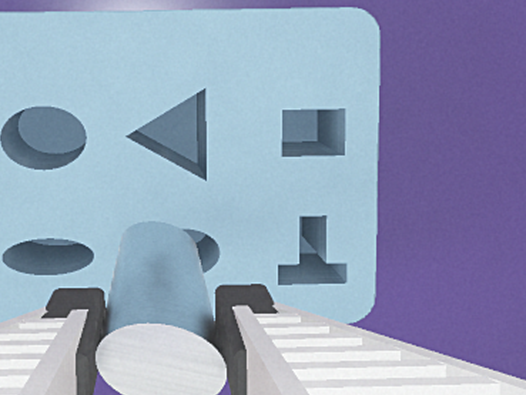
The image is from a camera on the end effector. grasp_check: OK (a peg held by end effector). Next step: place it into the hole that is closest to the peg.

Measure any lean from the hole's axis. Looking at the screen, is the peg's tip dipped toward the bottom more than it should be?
Yes

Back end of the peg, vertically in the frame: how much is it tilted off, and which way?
2°, up

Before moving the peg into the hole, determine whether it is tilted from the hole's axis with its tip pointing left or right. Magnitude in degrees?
1° right

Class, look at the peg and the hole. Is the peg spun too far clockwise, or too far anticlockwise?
clockwise

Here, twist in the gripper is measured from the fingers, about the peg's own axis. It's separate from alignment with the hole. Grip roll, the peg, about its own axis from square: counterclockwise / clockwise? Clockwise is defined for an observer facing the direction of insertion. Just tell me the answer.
Clockwise

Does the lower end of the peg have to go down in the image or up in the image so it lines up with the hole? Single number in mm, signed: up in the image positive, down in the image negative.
-4.1

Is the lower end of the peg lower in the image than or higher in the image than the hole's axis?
Higher
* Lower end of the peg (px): (159, 246)
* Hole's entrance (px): (181, 253)
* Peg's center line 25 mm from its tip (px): (159, 267)
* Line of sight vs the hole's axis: 13°
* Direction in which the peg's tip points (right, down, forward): [-0.02, -0.14, 0.99]

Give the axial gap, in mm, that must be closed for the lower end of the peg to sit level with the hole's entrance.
Can't tell exactly from nearly end-on: roughly 5 to 29 mm. A side view would settle it.
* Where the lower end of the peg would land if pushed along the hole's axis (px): (157, 237)
